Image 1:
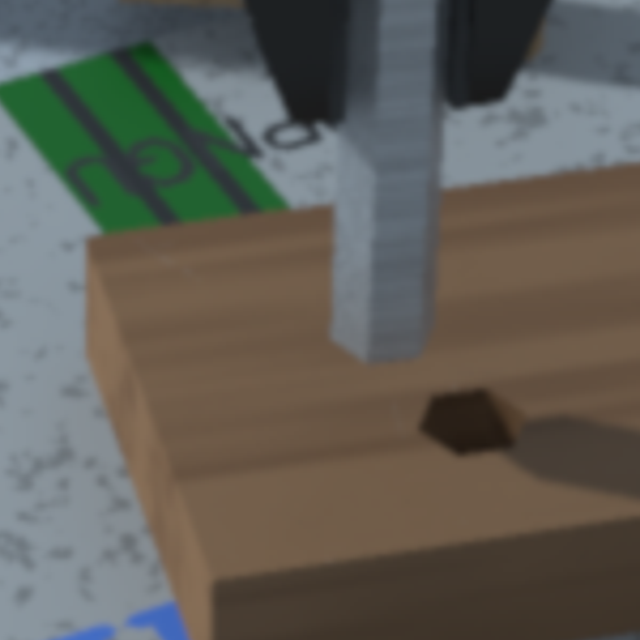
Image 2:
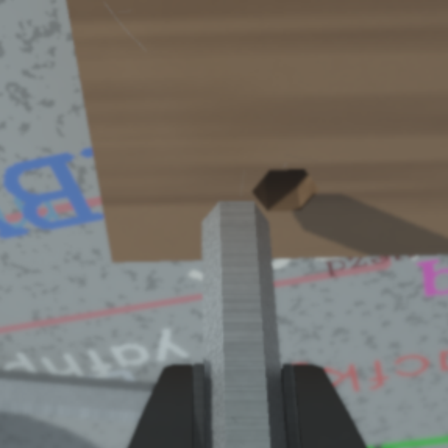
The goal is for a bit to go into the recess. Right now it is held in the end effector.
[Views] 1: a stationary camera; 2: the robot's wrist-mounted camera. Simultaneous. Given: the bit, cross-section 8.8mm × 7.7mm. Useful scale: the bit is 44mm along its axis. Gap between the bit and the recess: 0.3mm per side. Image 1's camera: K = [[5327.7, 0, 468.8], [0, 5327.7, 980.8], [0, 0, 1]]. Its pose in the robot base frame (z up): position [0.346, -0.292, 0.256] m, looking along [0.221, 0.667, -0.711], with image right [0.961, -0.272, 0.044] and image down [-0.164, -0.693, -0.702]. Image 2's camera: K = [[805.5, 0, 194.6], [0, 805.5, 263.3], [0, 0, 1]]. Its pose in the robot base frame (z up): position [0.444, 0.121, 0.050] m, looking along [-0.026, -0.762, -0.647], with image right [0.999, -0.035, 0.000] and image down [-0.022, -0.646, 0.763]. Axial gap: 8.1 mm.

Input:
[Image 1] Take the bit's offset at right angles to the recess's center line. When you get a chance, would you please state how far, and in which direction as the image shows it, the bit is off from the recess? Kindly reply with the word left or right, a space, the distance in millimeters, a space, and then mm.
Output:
left 7.8 mm
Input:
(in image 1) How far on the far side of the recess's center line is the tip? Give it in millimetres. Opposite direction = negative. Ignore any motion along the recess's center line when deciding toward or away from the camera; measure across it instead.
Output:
0.6
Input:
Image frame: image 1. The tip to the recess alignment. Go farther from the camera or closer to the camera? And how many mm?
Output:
Closer, 0.6 mm
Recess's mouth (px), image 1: [472, 421]
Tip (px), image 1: [382, 337]
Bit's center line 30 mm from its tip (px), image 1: [394, 39]
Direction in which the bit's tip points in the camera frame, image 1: [-0.04, 0.70, 0.71]
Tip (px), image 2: [235, 219]
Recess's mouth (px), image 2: [285, 190]
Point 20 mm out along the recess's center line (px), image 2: [297, 303]
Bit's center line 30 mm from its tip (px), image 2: [244, 421]
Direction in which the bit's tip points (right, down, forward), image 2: [0.00, -0.76, 0.65]
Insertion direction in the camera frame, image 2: [0.00, -0.76, 0.65]
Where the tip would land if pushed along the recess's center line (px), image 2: [233, 176]
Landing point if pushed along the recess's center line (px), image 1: [379, 412]
